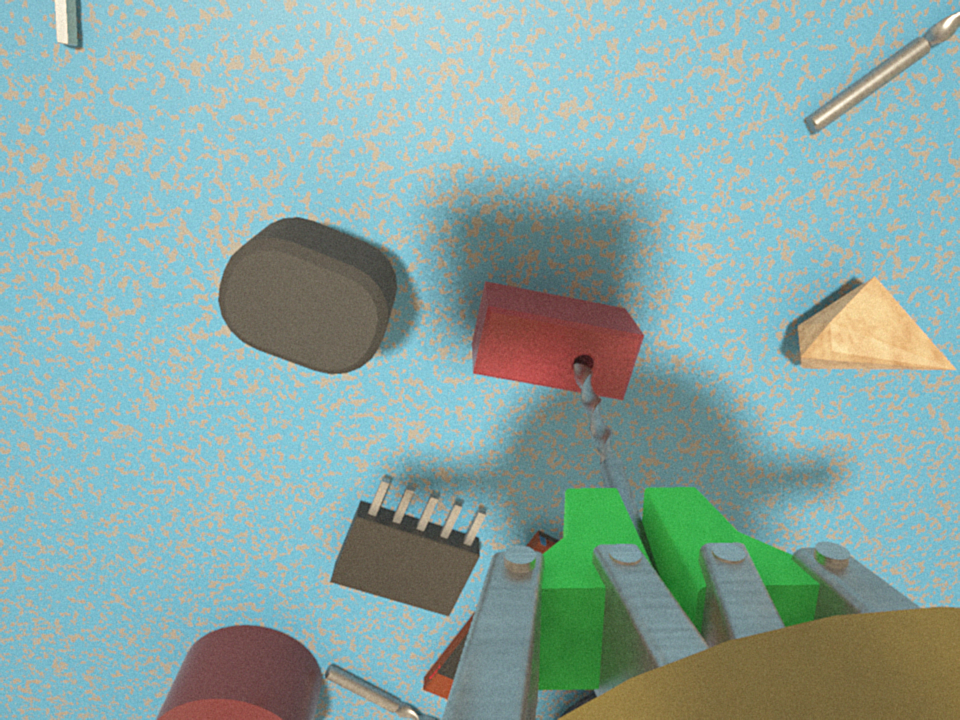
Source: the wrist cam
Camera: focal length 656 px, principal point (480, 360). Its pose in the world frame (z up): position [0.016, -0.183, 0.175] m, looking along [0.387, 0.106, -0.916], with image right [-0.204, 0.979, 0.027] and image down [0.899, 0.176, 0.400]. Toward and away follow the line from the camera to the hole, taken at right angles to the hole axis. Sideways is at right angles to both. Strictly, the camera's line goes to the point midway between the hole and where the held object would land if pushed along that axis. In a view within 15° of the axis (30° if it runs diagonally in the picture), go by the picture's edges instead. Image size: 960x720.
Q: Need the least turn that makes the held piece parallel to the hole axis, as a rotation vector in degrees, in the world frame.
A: [2, -8, 0]
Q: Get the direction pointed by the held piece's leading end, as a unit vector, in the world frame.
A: [-0.14, -0.03, -0.99]
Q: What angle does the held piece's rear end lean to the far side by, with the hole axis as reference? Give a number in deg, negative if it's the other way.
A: 7
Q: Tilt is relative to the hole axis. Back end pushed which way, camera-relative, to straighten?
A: Toward the camera.
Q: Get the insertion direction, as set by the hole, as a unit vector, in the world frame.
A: [0.00, 0.00, -1.00]
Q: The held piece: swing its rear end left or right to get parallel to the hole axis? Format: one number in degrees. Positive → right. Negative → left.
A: 3
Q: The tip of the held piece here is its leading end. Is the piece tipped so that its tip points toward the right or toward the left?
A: Its tip points toward the right.
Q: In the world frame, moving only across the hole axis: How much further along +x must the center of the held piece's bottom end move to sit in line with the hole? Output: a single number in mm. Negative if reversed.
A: -0.2
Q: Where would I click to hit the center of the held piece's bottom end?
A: (581, 368)
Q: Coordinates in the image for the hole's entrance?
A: (584, 364)
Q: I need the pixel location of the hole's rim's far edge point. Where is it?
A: (587, 373)
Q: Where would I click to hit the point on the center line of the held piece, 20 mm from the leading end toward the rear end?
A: (596, 415)
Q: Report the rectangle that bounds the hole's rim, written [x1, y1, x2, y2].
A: [573, 355, 594, 374]
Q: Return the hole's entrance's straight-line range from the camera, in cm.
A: 17.0 cm
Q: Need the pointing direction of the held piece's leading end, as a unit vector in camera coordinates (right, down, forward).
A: [-0.03, -0.53, 0.85]
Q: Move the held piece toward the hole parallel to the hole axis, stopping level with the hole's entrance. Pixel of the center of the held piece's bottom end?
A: (580, 365)
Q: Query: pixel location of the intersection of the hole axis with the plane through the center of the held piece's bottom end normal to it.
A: (585, 368)
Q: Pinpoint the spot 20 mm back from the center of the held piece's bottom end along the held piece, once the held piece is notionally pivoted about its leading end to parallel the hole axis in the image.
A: (596, 404)
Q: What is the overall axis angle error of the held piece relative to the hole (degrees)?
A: 8 deg
